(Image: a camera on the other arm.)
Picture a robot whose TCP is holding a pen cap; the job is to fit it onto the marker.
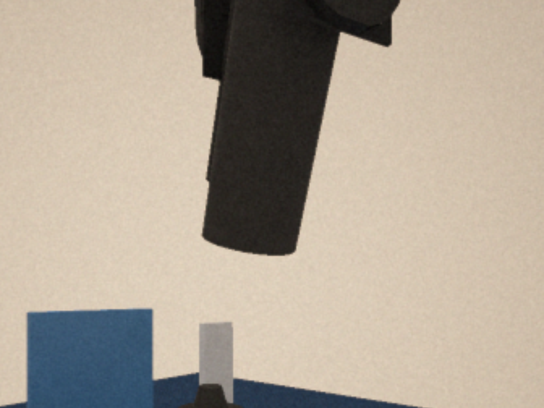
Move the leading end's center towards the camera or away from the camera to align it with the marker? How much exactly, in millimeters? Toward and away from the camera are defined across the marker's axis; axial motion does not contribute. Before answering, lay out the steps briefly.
Leading end at (248, 243), marker at (210, 385)
Gap along the axis ≈ 29.6 mm
Pushed straight on, it lands at (248, 383)
Its miss has a component of 2.1 px away from the camera
Scale that way ≈ 1.01 px/mm
Offset = 2.1 / 1.01 = 2.1 mm
So: towards, 2.1 mm
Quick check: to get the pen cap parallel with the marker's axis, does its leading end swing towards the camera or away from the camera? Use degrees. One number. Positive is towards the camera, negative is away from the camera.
16
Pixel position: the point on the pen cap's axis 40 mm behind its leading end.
(284, 34)
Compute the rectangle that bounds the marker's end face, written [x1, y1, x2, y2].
[199, 383, 221, 388]
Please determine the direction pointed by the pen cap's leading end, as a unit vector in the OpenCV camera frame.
[-0.15, 0.95, 0.29]
